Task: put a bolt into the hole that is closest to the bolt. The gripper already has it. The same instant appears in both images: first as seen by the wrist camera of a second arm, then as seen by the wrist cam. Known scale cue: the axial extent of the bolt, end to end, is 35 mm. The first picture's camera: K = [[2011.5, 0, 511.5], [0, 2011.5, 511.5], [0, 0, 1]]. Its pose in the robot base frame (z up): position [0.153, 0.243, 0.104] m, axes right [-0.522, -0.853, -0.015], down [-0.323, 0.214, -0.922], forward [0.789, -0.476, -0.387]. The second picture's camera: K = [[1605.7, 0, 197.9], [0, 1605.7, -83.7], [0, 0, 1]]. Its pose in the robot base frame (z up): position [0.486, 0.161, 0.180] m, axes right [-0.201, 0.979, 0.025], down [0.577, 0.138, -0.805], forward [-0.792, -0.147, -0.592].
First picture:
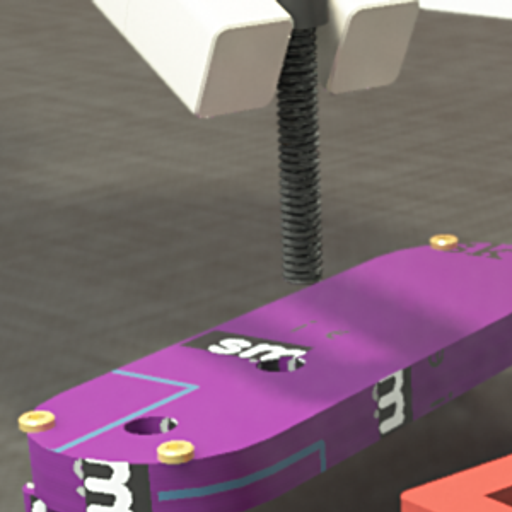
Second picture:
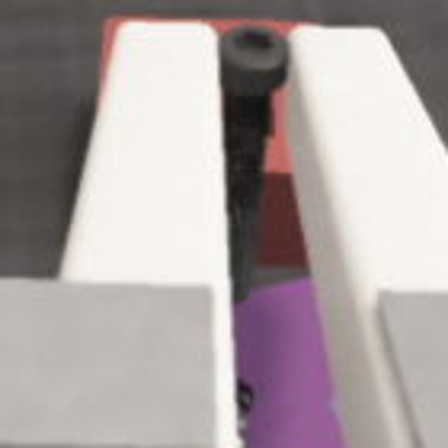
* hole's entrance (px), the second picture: (228,397)

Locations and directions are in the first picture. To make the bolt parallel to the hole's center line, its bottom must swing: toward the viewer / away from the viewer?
toward

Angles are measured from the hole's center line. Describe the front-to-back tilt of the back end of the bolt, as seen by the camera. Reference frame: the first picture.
Leaning toward the camera
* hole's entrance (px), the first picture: (280,364)
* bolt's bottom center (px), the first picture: (302,278)

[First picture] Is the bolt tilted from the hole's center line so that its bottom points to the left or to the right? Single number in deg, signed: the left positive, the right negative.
1.4
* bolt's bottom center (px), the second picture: (230,290)
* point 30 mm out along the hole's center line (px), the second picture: (238,217)
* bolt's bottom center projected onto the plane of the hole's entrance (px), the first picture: (308,374)
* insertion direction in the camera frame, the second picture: [-0.02, 0.81, 0.59]
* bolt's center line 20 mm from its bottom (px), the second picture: (243,154)

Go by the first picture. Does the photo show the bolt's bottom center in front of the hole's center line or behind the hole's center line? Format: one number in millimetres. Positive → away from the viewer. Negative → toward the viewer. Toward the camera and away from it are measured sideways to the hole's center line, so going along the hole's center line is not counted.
-4.4
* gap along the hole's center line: 12.1 mm
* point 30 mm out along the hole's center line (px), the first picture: (265,122)
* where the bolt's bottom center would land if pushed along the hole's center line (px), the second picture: (226,358)
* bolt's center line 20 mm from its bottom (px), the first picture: (297,115)

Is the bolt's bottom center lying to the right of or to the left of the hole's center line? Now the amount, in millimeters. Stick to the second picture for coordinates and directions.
0.4 mm left
